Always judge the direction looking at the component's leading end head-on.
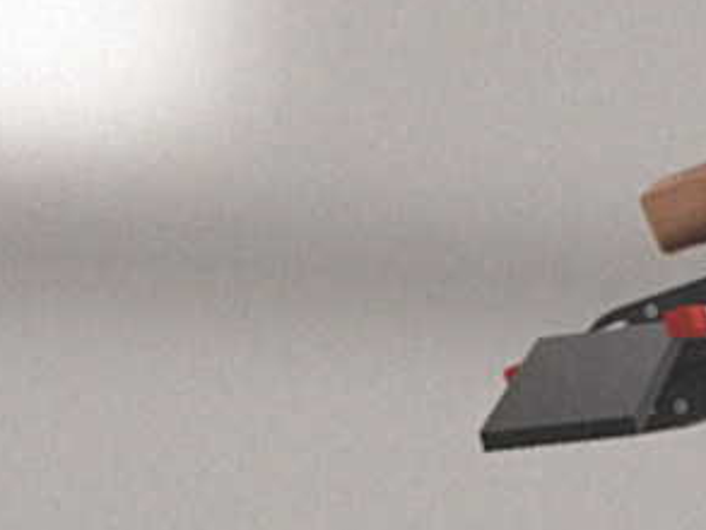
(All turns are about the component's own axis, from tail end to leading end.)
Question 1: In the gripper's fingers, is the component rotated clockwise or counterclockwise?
clockwise
